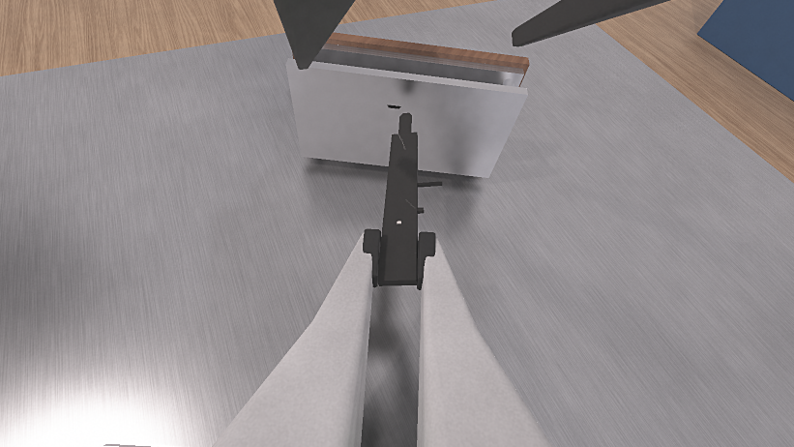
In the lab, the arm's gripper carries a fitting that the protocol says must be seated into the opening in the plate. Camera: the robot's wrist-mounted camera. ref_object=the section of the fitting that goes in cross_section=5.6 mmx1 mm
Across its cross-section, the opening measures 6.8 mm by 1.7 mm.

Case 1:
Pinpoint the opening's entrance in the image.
[394, 107]
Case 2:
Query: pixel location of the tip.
[406, 113]
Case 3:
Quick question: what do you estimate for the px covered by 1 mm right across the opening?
2.2
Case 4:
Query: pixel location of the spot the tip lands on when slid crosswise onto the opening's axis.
[393, 116]
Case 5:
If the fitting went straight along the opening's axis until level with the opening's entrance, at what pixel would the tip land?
[406, 103]
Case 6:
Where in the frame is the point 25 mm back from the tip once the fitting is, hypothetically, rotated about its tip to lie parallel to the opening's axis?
[403, 154]
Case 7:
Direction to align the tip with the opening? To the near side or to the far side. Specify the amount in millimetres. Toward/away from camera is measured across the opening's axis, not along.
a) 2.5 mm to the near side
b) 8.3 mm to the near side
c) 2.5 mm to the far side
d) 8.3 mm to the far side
c
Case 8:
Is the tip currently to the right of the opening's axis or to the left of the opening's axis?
Right
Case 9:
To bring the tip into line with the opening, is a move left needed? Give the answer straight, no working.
Yes
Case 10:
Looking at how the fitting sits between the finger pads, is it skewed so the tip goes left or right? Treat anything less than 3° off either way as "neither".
neither
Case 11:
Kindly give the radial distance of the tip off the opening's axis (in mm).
6.2
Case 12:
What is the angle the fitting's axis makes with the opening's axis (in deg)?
0.9
